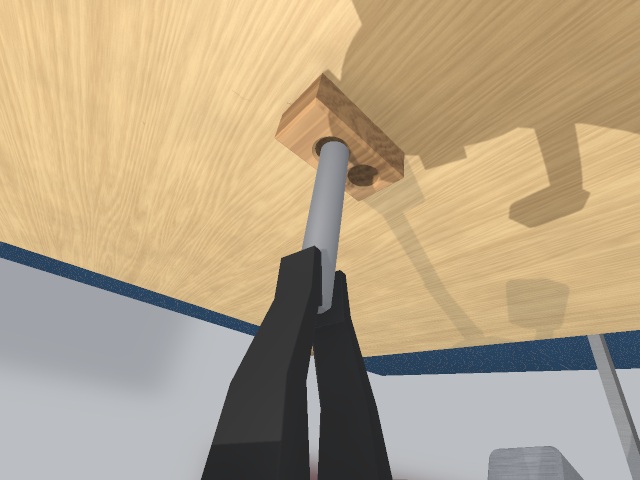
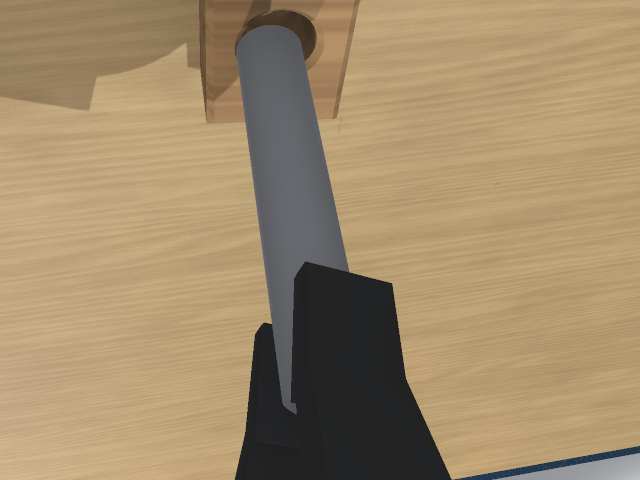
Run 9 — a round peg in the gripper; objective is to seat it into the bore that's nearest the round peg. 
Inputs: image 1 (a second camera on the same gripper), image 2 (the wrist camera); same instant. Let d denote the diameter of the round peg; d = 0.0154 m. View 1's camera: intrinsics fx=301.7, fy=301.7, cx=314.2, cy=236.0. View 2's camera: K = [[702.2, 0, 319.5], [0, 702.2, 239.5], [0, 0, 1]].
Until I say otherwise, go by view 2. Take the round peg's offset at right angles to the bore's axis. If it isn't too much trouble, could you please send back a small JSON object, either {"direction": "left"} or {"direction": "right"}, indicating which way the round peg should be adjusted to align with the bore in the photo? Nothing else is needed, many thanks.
{"direction": "right"}
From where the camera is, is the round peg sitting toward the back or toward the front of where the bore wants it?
front
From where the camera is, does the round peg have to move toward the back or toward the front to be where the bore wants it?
back
